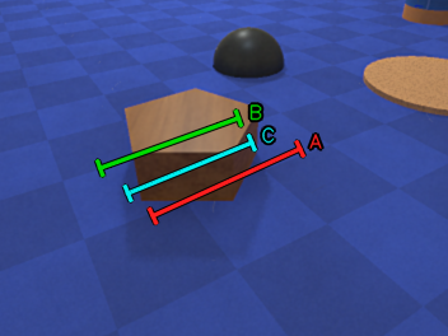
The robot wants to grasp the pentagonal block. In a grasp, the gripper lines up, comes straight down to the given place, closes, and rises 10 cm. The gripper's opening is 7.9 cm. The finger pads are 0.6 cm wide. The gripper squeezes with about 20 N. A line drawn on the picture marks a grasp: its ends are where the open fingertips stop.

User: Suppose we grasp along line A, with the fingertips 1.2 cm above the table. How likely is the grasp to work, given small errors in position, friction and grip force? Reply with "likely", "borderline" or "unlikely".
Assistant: unlikely
